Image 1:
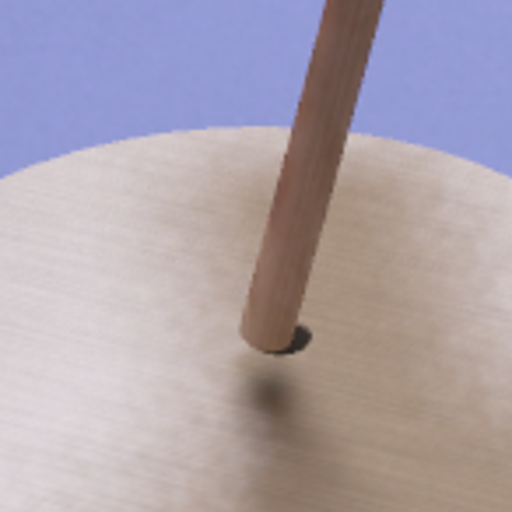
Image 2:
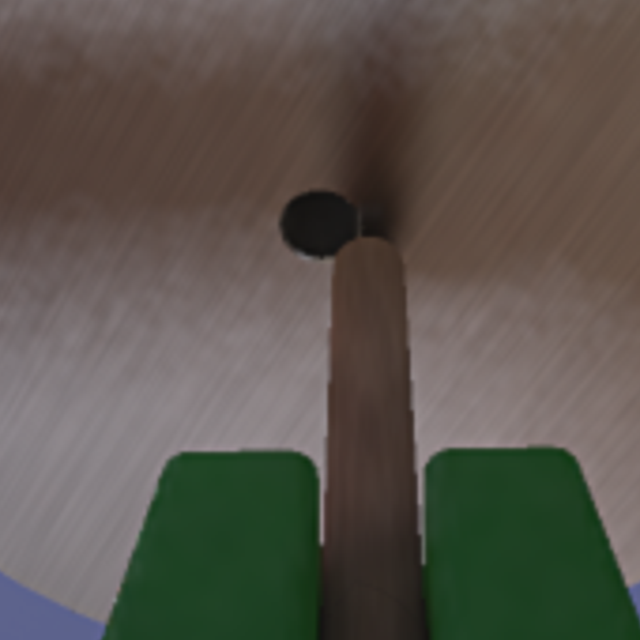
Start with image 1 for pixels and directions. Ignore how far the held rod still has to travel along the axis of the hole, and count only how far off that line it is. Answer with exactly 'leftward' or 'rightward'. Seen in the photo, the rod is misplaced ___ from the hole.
leftward
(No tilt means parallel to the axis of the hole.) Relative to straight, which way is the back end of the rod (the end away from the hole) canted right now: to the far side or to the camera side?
Camera side
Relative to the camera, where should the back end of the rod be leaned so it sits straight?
Away from the camera
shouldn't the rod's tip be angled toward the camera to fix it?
yes
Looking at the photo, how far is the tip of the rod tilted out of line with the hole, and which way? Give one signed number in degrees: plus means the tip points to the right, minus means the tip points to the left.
-14°
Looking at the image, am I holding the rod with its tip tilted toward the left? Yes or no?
Yes
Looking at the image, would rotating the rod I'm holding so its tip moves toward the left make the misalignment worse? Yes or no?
Yes
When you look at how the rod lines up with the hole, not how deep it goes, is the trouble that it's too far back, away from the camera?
No
